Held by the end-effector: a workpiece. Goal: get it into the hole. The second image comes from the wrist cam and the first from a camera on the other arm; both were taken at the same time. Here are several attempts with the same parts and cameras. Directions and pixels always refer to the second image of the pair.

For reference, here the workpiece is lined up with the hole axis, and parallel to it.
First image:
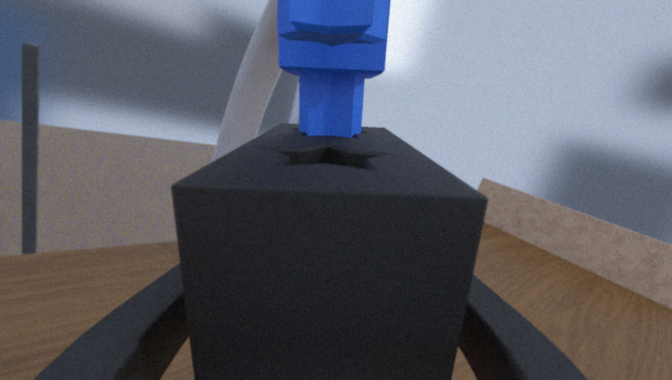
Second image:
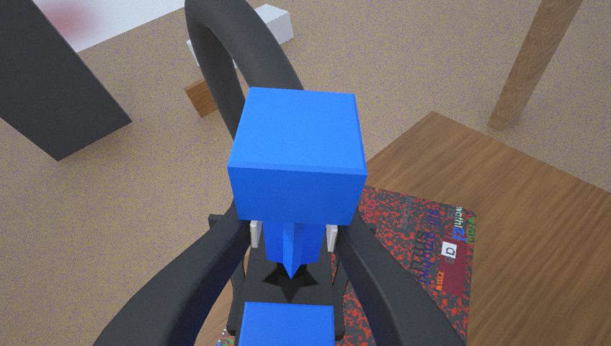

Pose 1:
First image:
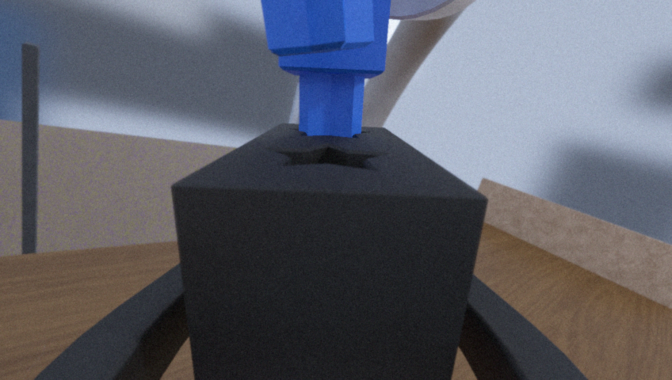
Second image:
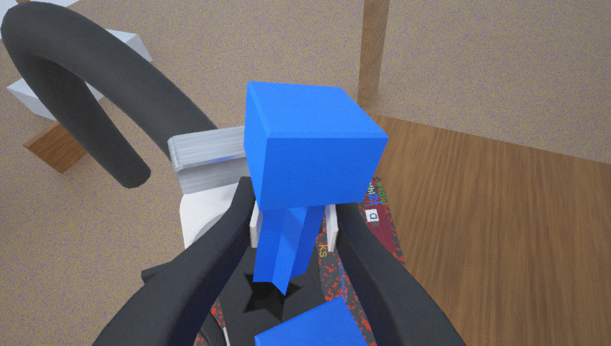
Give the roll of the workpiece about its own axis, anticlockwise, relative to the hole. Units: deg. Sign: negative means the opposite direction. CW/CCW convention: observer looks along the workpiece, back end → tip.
-9
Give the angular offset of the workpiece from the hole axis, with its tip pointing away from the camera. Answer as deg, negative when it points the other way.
-8
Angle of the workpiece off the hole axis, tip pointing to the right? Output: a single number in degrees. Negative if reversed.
-5
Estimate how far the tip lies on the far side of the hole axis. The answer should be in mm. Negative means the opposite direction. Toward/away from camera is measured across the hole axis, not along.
-0.3
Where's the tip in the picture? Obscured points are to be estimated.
(277, 270)
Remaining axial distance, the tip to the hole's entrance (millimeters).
22.5 mm

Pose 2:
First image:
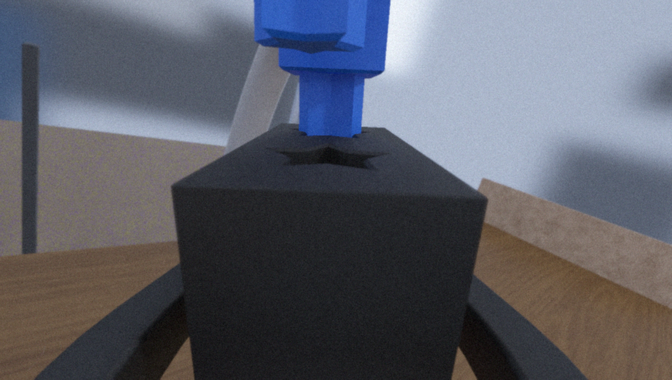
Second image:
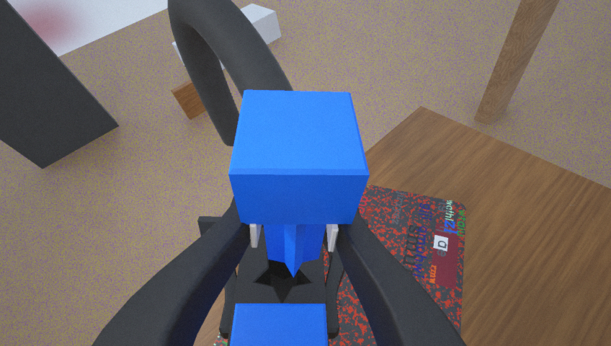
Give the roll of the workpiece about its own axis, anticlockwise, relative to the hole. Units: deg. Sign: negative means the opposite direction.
1
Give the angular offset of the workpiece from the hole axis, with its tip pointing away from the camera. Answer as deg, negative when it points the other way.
1
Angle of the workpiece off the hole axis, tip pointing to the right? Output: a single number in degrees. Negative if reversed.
1
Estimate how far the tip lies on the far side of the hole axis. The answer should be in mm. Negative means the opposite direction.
1.3
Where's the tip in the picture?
(293, 252)
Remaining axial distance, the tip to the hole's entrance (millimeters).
23.1 mm
